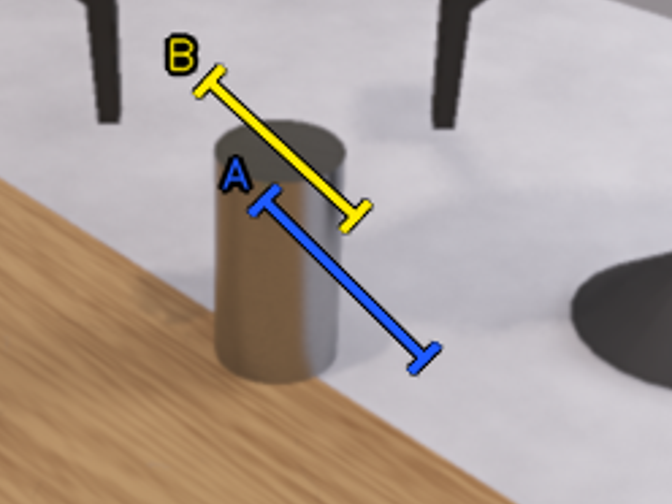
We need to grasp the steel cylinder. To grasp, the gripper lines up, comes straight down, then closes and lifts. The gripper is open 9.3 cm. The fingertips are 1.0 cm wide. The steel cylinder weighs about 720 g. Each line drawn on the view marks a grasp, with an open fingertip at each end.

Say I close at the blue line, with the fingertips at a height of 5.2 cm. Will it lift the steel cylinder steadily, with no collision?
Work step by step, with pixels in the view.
Open fingertips: (264, 200) and (424, 358)
Way in: a finger hits the steel cylinder at (250, 144).
Answer: No
